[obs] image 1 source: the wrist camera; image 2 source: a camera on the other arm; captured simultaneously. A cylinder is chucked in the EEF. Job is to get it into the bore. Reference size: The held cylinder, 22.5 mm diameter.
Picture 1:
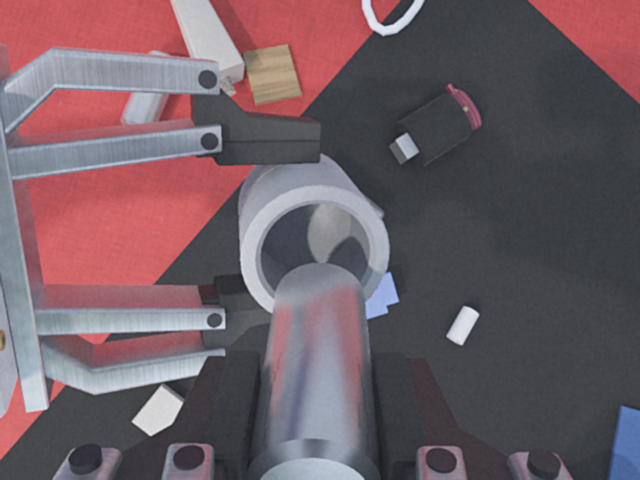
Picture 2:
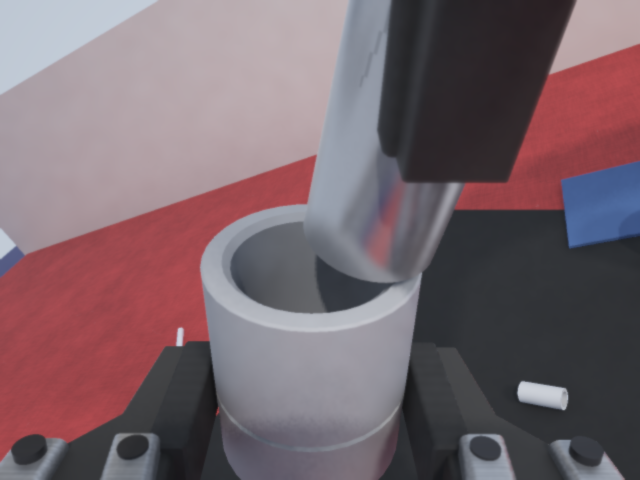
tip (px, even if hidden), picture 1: (320, 296)
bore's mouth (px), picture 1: (316, 258)
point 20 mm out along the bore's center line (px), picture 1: (330, 295)
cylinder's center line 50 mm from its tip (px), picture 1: (313, 469)
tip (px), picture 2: (366, 242)
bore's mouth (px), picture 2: (311, 255)
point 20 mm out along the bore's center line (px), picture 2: (312, 145)
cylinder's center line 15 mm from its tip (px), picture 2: (389, 170)
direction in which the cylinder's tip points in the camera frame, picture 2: [-0.17, 0.73, 0.66]
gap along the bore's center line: 2 mm
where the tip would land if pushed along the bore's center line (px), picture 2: (365, 253)
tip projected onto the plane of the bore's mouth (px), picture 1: (318, 292)
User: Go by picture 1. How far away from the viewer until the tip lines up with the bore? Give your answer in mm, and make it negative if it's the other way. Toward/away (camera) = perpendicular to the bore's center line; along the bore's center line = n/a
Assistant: -9
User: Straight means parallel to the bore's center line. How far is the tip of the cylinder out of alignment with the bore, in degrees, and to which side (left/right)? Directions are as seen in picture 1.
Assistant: 12 degrees, right
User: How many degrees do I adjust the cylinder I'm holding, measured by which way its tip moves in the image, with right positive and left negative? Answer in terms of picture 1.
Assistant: -12°
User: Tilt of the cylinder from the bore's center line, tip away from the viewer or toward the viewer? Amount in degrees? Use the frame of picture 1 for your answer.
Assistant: toward, 5 deg
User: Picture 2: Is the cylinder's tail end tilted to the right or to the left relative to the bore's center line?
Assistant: right
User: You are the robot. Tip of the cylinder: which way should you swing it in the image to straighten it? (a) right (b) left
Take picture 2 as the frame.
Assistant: a
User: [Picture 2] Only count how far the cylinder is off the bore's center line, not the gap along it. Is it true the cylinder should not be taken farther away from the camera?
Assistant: Yes
